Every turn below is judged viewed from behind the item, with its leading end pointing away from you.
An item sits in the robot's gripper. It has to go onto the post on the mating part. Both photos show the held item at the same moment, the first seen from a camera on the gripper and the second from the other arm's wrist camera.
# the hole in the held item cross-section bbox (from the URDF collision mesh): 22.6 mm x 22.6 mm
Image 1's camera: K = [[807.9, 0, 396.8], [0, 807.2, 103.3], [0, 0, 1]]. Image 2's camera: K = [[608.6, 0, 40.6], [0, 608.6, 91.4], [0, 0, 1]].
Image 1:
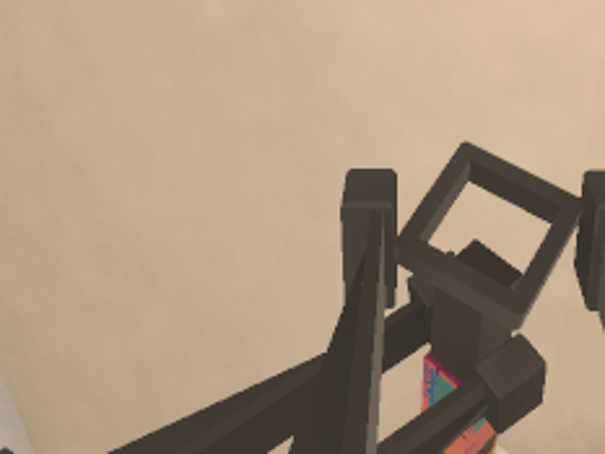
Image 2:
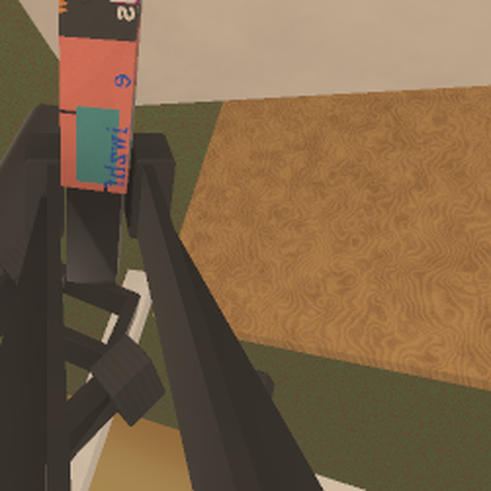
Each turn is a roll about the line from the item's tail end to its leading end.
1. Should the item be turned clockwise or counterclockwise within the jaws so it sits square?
counterclockwise

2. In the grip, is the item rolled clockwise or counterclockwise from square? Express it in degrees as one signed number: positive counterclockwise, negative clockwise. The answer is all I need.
-31
